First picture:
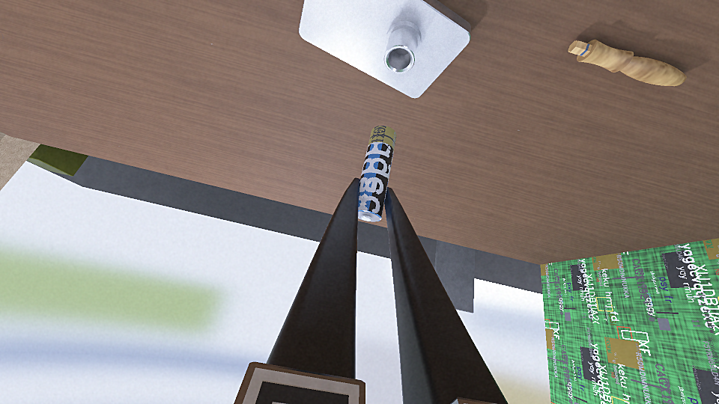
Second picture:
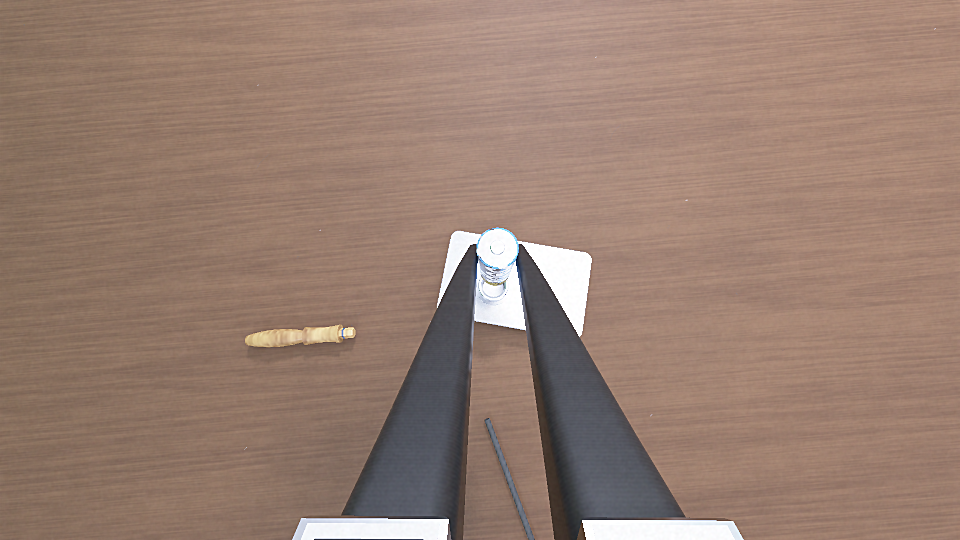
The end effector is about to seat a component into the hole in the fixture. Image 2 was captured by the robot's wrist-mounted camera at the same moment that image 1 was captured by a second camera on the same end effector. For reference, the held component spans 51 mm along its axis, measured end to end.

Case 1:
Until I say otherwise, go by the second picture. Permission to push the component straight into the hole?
Yes. It's lined up and straight, so guide it straight in.
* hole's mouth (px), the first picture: [399, 60]
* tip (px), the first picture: [383, 133]
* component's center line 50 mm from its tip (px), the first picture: [366, 216]
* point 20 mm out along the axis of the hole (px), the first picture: [394, 82]
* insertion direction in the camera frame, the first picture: [0.20, -0.90, 0.38]
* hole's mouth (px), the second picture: [493, 285]
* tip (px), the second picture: [495, 271]
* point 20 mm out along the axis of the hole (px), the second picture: [493, 281]
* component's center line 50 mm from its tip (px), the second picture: [497, 247]
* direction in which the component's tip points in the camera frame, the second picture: [0.01, 0.16, 0.99]
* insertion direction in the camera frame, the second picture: [0.01, 0.16, 0.99]
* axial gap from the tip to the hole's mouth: 0.0597 m
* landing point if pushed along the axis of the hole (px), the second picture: [493, 285]
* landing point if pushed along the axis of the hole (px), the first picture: [399, 60]
